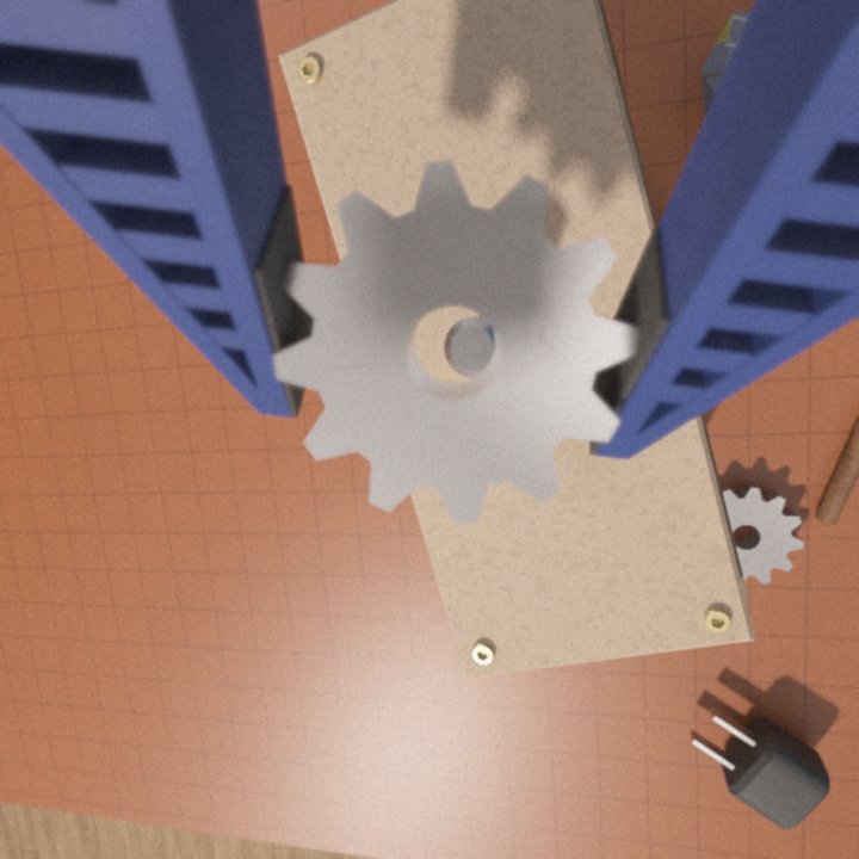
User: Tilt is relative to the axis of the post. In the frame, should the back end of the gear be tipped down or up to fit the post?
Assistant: up
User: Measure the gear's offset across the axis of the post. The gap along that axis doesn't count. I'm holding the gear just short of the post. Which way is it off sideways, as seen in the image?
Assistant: Right.
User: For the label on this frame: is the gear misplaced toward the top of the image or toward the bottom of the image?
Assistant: Top
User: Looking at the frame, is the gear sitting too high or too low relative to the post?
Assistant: Too high
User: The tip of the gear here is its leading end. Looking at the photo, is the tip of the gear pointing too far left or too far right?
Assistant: It's pointing too far left.
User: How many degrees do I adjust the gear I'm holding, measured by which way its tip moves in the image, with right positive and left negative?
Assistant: 12°
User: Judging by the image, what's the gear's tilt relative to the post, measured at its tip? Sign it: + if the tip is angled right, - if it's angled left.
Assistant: -12°
